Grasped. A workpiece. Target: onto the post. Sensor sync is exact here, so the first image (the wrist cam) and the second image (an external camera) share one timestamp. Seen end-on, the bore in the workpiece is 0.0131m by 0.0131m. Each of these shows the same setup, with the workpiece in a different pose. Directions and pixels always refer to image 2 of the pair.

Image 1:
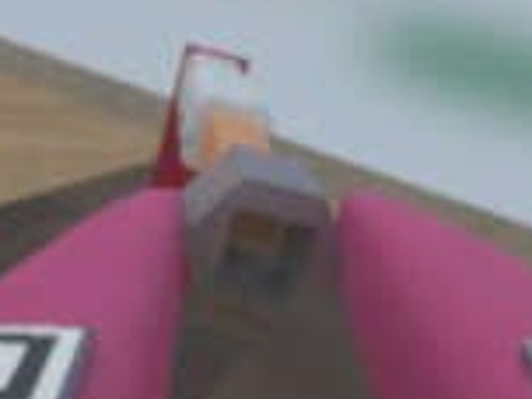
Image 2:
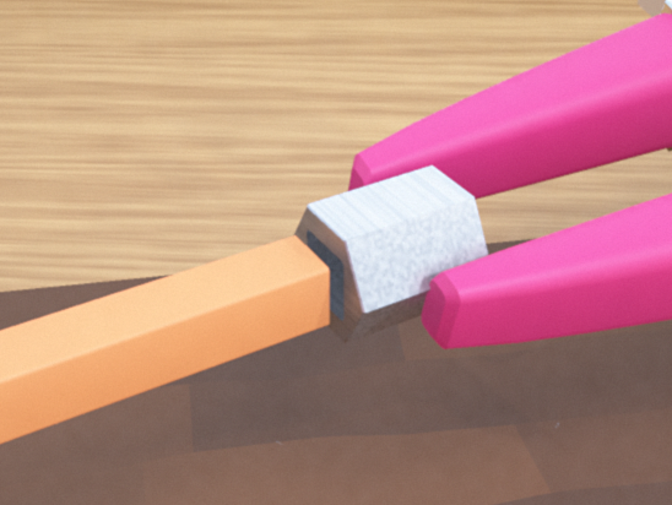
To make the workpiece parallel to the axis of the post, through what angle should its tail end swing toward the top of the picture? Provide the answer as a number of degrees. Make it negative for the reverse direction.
0

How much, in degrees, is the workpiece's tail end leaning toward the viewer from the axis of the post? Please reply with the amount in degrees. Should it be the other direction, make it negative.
0

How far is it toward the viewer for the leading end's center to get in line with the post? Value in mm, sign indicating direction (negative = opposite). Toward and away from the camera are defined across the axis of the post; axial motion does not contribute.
0.0

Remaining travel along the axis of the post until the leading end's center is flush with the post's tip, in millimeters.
2.9 mm

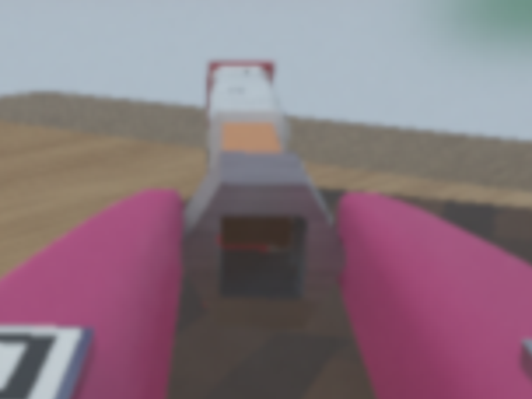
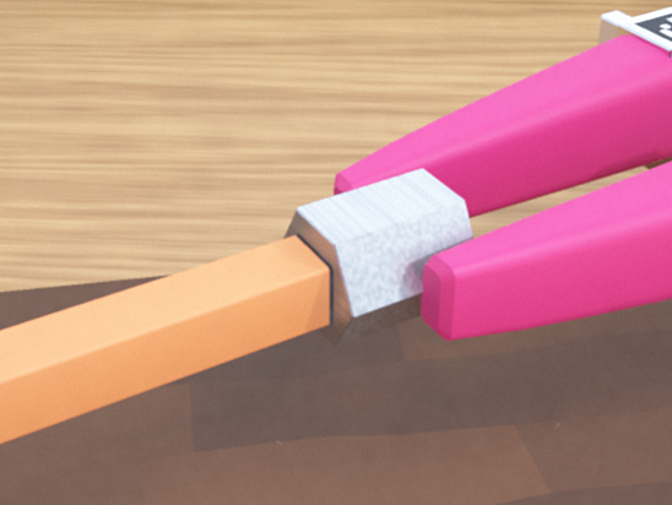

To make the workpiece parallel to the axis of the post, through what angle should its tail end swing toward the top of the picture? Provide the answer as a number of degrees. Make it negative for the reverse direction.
0

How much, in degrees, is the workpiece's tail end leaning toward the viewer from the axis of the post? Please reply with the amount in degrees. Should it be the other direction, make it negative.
0

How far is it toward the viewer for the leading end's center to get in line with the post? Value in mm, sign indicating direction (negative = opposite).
0.0

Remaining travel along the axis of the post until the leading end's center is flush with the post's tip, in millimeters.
0.7 mm

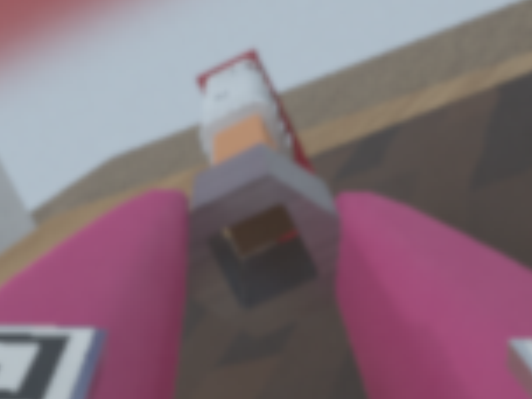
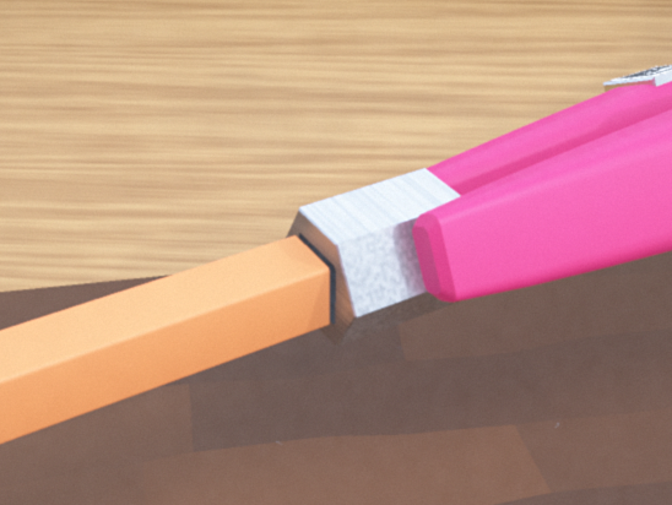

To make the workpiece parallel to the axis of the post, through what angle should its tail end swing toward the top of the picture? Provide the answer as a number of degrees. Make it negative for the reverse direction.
0

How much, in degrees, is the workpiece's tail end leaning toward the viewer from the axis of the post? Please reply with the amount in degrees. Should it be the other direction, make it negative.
0

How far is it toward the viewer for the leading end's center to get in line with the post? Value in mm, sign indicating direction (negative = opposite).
-0.1

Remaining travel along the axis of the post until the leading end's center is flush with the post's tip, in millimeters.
1.1 mm

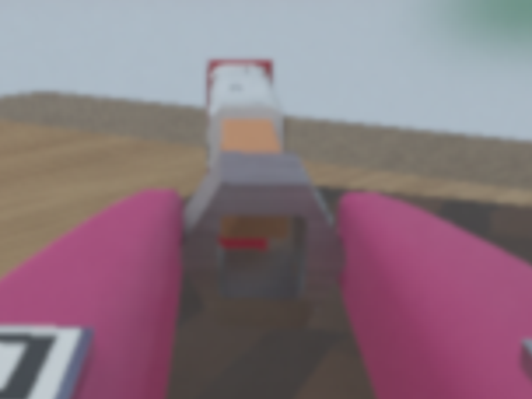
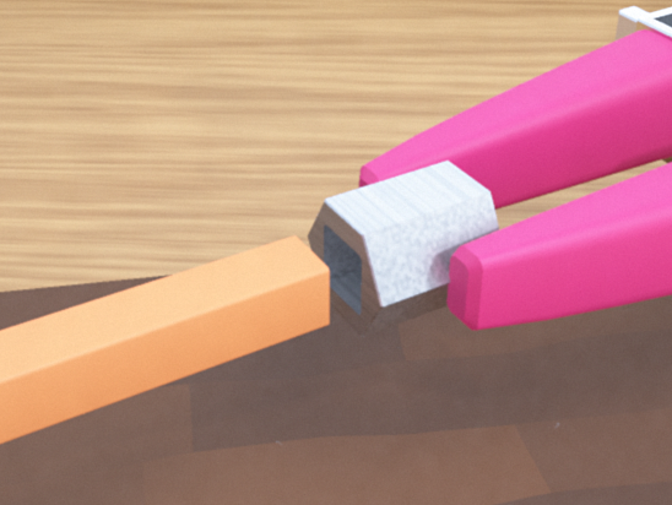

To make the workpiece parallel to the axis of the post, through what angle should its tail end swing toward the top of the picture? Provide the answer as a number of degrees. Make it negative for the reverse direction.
0

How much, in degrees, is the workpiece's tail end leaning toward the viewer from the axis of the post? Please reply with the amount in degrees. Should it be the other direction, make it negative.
0

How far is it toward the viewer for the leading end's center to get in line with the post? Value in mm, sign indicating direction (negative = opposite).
0.1

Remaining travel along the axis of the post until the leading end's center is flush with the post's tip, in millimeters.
6.5 mm
